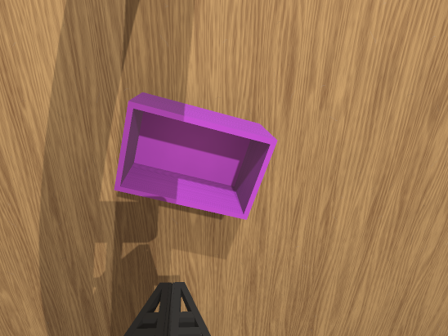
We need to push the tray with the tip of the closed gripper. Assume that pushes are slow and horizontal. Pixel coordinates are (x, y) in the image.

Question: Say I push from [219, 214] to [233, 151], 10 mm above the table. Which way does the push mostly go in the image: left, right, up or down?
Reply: up

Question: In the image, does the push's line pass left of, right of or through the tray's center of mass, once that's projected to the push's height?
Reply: Right of it

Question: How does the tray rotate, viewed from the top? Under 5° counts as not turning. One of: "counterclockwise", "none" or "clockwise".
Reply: counterclockwise
